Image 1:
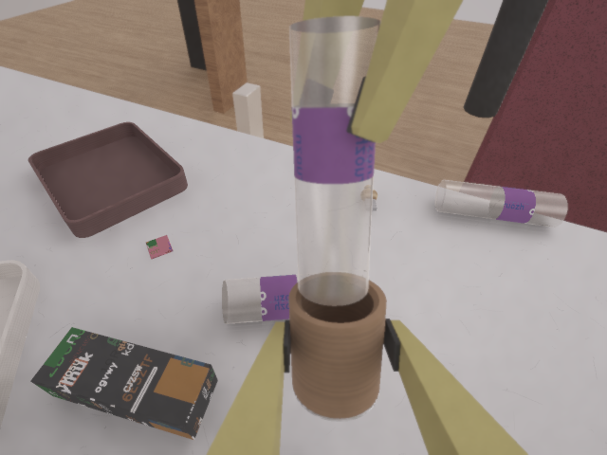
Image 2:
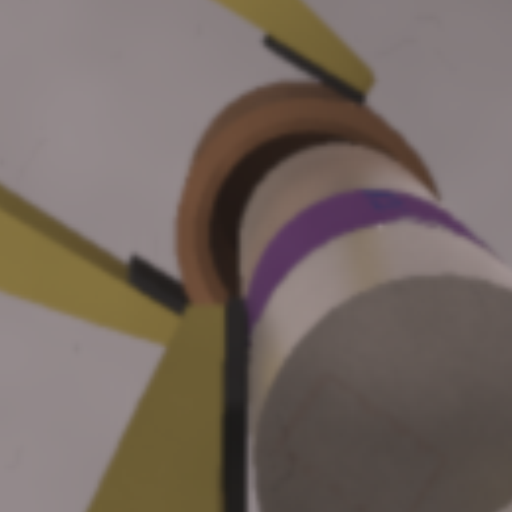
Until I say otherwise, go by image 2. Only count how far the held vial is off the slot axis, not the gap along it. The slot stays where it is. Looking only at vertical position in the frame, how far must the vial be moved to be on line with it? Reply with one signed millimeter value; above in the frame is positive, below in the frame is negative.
+1.0 mm

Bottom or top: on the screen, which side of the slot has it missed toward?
bottom

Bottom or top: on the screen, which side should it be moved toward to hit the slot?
top

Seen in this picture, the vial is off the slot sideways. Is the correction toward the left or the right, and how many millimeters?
Toward the left, 4.2 mm
